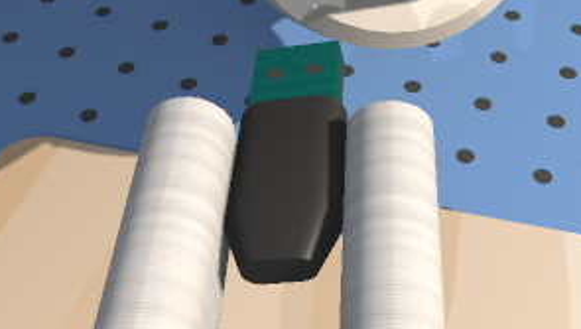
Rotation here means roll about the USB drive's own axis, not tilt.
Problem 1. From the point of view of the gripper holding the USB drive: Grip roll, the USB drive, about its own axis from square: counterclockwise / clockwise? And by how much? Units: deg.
Counterclockwise, 10°
